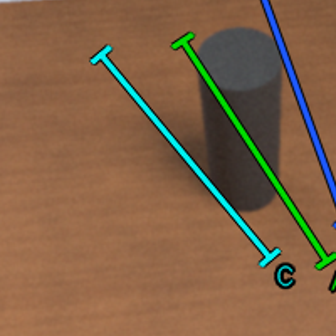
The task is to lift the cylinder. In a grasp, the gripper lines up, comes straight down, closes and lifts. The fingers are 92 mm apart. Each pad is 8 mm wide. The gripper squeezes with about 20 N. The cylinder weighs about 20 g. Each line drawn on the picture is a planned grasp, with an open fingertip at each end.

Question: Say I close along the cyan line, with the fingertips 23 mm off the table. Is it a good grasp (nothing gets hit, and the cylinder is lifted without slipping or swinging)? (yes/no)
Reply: no
